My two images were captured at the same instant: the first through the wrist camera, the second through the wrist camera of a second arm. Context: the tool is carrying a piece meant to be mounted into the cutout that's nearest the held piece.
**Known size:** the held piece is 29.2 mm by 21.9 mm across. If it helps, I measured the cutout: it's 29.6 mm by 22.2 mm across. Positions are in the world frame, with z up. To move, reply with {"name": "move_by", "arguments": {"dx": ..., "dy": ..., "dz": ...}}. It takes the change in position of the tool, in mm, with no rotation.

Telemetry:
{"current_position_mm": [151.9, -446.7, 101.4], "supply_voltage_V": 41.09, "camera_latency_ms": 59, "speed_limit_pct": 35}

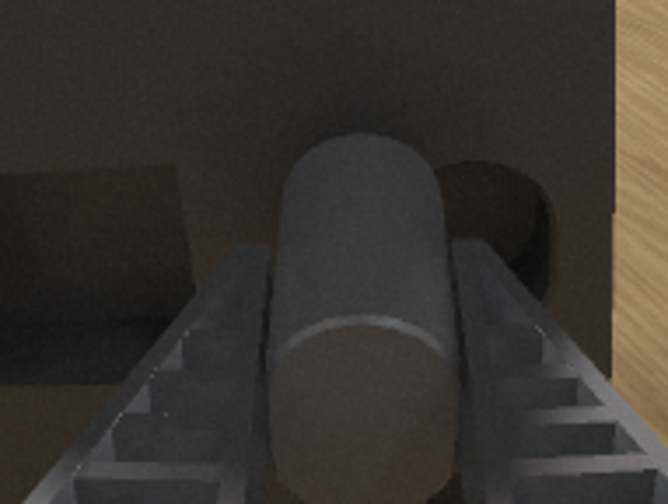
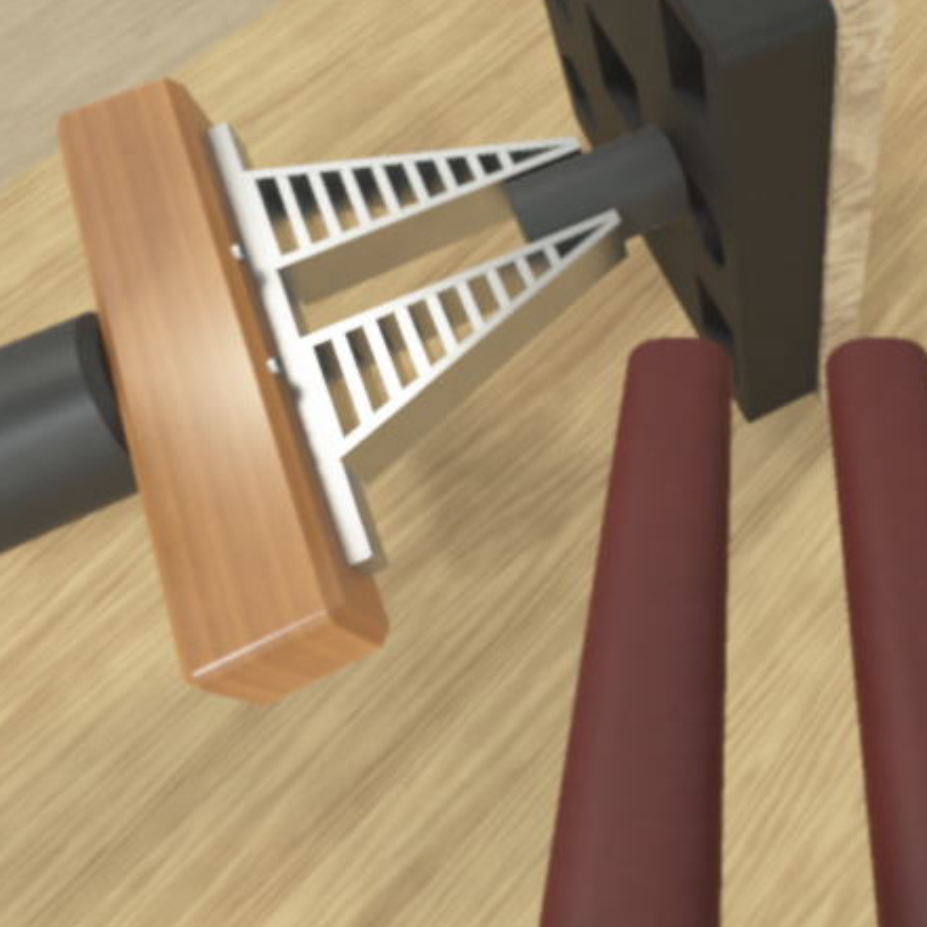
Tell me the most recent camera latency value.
59 ms
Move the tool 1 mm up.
{"name": "move_by", "arguments": {"dx": 0.0, "dy": 0.0, "dz": 1.0}}
